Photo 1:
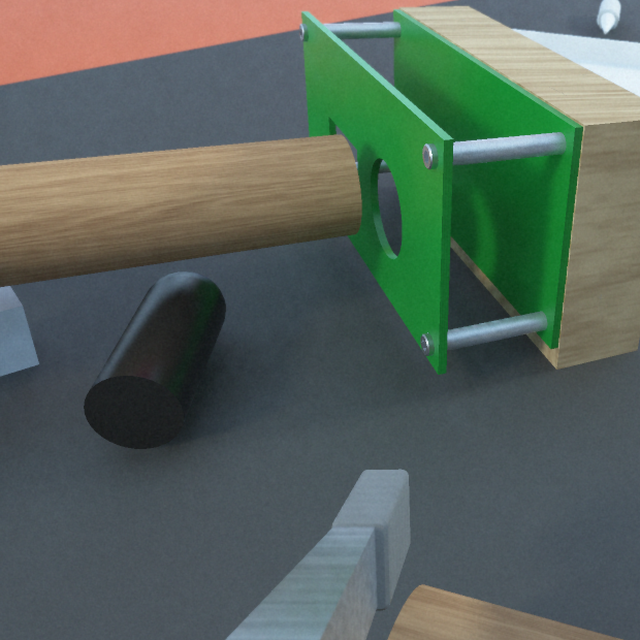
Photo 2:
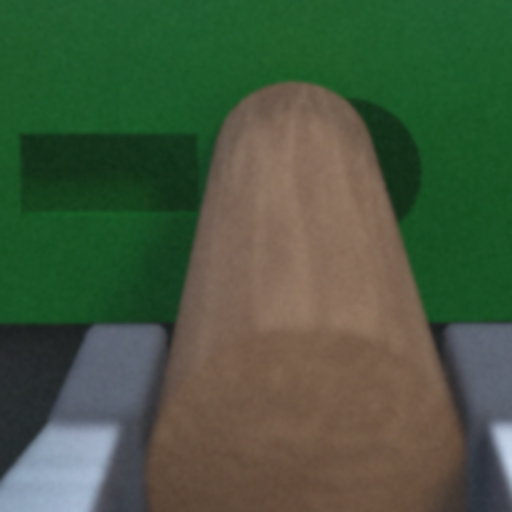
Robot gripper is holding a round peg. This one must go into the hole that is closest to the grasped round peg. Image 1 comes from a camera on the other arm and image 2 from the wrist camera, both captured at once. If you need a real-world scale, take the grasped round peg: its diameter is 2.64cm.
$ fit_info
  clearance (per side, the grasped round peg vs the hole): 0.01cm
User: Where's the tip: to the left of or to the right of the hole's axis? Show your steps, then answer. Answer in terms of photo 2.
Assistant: Tip at (293, 160), hole at (344, 173)
Gap along the axis ≈ 7.8 mm
Pushed straight in, it lands at (294, 149)
Its miss has a component of 50.6 px left
Scale that way ≈ 5.81 px/mm
Offset = 50.6 / 5.81 = 8.7 mm
Final answer: Left
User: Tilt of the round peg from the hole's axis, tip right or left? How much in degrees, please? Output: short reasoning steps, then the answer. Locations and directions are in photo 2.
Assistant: Tip at (293, 160)
50 mm back along its center line: (297, 252)
If it were straight, that would be at (291, 252)
The difference has a component of 6.5 px right
At about 7.8 px/mm, that's 6.5 / 7.8 = 0.8 mm
Its tail end leans asin(0.8 / 50) = 1° that way, so its tip points left
Final answer: Left, 1°
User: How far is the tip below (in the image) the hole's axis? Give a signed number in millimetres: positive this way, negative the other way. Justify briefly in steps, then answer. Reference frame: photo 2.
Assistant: Tip at (293, 160), hole at (344, 173)
Gap along the axis ≈ 7.8 mm
Pushed straight in, it lands at (294, 149)
Its miss has a component of 23.9 px toward the top of the picture
Scale that way ≈ 5.68 px/mm
Offset = 23.9 / 5.68 = 4.2 mm
Final answer: -4.2
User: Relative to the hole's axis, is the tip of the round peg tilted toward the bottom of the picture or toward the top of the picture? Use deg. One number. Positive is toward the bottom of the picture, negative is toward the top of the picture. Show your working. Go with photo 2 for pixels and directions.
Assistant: Tip at (293, 160)
50 mm back along its center line: (297, 252)
If it were straight, that would be at (291, 252)
The difference has a component of 0.0 px toward the bottom of the picture
At about 7.55 px/mm, that's 0.0 / 7.55 = 0.0 mm
Its tail end leans asin(0.0 / 50) = 0° that way
Final answer: 0
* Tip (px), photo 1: (346, 185)
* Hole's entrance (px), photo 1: (385, 209)
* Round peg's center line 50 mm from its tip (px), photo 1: (139, 210)
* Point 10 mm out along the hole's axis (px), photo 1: (348, 214)
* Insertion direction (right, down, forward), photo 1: [0.89, -0.17, 0.42]
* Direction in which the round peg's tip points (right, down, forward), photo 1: [0.88, -0.18, 0.43]
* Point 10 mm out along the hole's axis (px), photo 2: (346, 188)
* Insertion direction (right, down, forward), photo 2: [0.00, -0.14, 0.99]
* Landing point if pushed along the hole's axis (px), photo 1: (375, 181)
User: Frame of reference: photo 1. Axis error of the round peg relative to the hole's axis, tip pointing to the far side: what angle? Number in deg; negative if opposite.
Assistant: 1
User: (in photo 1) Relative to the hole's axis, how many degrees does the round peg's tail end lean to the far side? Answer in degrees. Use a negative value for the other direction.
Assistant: -1
